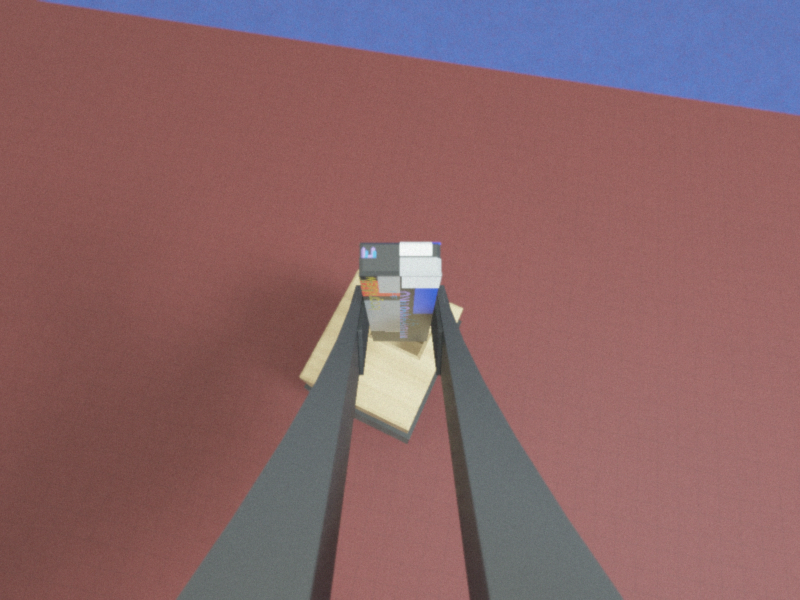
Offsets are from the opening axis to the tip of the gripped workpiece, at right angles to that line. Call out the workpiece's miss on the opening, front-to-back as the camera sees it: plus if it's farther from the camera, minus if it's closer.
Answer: -0.9 mm
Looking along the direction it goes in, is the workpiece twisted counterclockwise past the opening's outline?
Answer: Yes.
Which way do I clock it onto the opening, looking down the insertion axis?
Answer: Clockwise
